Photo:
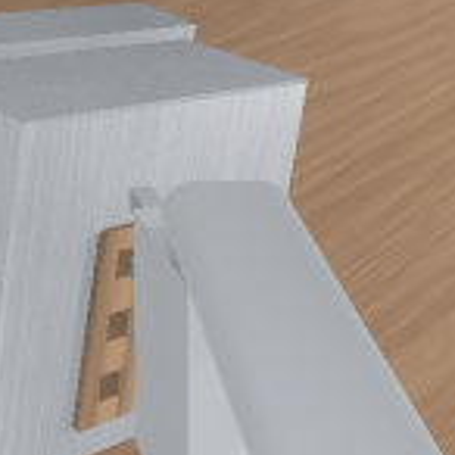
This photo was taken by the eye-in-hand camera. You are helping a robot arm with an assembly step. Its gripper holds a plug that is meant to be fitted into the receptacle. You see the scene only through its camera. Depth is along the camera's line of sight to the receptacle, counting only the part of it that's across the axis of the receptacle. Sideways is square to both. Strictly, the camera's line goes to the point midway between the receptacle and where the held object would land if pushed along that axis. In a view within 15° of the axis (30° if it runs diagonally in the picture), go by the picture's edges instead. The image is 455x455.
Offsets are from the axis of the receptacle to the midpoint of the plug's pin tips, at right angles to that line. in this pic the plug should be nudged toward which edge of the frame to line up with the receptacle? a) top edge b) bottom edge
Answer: b
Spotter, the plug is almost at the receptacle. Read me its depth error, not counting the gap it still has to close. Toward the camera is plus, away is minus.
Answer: +17.9 mm
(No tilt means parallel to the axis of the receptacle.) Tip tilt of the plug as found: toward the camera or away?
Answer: As found, the tip is tilted 29° away from the camera.
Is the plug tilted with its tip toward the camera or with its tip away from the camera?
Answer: It's tilted 29° with its tip away from the camera.
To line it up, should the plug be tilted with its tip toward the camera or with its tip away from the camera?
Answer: Tilt it 29° with its tip toward the camera.
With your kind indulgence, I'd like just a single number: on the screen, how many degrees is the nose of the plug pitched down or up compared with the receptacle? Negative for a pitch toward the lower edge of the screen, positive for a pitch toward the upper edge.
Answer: +15°
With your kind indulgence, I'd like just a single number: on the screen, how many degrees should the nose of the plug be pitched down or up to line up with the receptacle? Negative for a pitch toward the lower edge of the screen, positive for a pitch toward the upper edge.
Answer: -15°
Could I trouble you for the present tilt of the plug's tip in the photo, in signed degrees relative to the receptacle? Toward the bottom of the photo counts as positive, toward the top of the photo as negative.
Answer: -15°
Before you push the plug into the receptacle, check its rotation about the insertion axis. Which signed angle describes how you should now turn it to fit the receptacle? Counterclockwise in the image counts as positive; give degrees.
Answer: -8°
